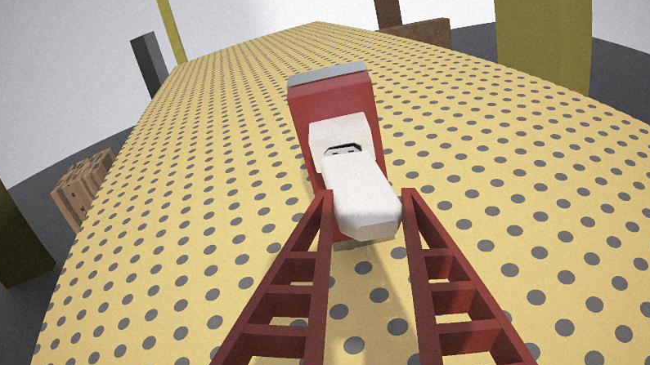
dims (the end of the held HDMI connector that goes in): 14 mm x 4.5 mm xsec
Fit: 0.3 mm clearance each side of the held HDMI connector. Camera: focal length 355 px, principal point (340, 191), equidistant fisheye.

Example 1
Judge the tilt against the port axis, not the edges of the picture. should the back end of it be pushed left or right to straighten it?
left
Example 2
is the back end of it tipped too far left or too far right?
right
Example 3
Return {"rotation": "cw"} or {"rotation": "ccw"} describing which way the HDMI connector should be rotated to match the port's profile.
{"rotation": "ccw"}
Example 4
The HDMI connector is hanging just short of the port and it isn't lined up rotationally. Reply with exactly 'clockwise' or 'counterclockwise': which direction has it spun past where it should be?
clockwise
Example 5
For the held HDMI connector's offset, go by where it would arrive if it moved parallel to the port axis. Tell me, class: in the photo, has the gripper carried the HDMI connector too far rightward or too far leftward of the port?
It has carried it too far leftward.
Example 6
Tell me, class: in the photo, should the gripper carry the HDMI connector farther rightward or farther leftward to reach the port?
It should carry it farther rightward.
